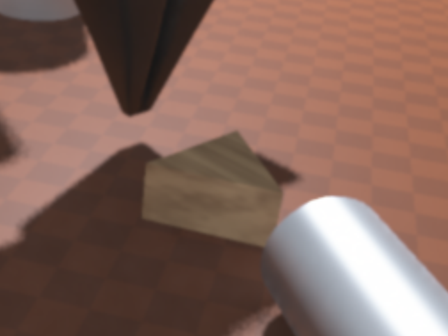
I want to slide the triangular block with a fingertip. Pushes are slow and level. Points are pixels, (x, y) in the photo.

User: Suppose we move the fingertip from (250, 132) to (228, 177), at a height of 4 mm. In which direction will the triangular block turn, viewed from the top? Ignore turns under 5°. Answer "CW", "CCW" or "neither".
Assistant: neither

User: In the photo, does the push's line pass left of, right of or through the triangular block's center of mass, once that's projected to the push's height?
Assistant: Through it
